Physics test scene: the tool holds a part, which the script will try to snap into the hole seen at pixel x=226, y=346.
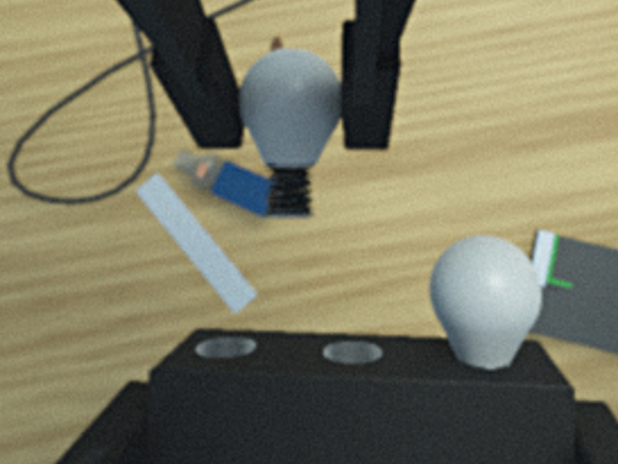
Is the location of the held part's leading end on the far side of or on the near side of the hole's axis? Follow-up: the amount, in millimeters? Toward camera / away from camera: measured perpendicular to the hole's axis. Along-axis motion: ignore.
near side, 3.2 mm

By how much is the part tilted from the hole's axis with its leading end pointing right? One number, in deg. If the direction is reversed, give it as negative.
-1

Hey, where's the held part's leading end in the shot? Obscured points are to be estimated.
(289, 216)

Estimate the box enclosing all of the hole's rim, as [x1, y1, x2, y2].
[196, 336, 255, 358]

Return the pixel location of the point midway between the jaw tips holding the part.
(294, 127)

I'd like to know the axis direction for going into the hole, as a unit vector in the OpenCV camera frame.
[-0.01, 1.00, -0.02]

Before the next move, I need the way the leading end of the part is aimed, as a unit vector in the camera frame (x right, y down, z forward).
[-0.02, 1.00, -0.06]

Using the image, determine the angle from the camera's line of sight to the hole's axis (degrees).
70 degrees

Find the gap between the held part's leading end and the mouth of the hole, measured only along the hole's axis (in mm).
30.0 mm

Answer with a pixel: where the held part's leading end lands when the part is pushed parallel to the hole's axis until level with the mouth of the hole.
(287, 348)

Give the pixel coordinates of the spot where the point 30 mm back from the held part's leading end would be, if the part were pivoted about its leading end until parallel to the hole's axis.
(291, 85)
